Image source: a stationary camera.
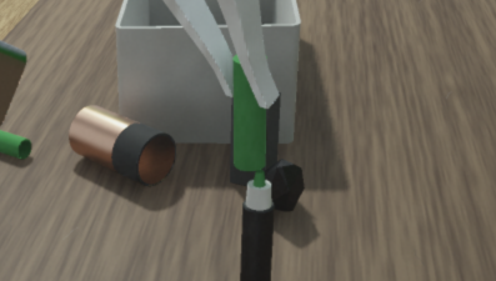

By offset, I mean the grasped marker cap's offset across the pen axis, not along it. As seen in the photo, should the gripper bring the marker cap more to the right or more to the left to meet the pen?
It should bring it more to the right.
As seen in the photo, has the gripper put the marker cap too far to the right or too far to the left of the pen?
It has put it too far to the left.
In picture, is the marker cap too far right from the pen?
No
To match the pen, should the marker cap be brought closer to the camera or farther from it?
Closer
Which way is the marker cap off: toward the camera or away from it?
Away from the camera, 4.7 mm.
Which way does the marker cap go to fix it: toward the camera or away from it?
Toward the camera, 4.7 mm.
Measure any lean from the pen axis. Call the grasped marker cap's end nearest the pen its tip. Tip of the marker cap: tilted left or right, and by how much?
Right by 2°
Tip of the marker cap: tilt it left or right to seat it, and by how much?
Left by 2°
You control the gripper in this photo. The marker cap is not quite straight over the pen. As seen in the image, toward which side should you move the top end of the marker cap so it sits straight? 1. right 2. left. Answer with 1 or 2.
1
